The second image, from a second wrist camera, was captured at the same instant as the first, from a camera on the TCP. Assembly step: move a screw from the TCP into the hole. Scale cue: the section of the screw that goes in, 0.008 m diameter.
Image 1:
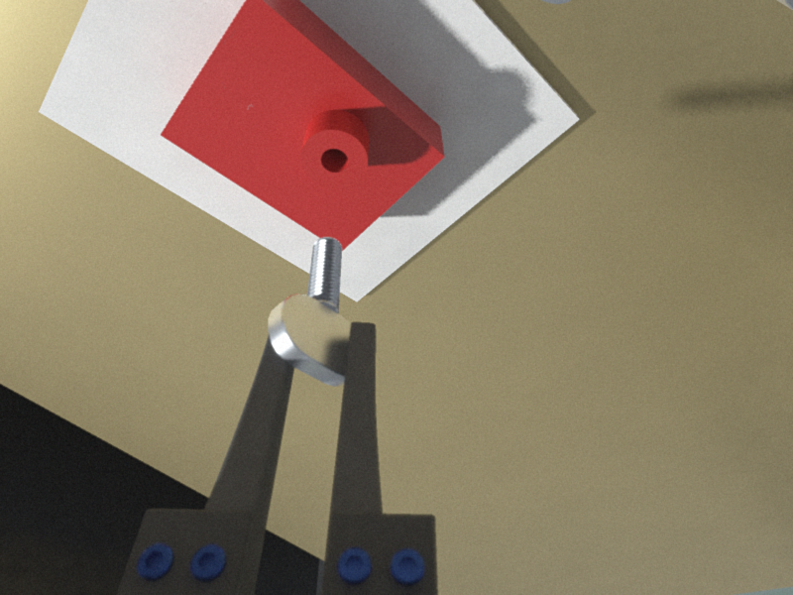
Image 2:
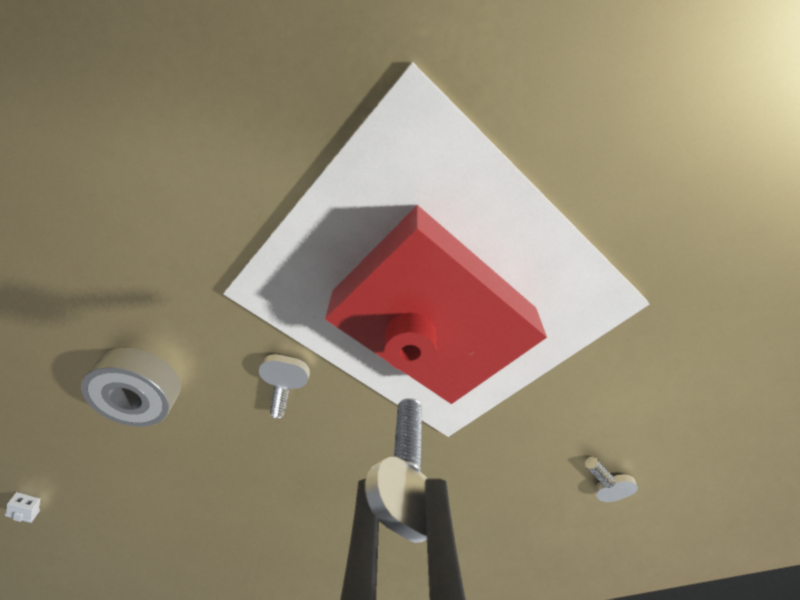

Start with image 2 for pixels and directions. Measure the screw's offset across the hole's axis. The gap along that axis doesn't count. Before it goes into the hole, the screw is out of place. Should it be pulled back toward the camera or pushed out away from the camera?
Pushed out

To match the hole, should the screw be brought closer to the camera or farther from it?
Farther

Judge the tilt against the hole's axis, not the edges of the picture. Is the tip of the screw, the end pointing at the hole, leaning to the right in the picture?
Yes

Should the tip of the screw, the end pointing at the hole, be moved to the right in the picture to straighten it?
No

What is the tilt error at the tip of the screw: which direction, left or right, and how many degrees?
Right, 2°
